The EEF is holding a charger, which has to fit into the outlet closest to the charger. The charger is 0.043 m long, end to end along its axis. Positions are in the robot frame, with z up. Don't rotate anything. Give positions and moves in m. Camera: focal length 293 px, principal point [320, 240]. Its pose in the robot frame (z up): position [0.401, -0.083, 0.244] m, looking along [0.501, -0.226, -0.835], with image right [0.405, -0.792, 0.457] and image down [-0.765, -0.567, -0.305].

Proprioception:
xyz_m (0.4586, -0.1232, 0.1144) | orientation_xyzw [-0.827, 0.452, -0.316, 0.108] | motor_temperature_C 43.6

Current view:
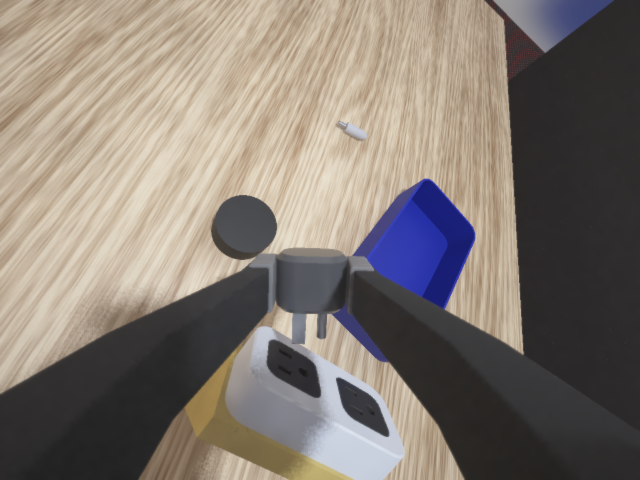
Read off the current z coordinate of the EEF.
0.1144 m
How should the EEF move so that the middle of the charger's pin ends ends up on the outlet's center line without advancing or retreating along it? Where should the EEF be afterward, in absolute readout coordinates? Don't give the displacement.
(0.4564, -0.1249, 0.1172)
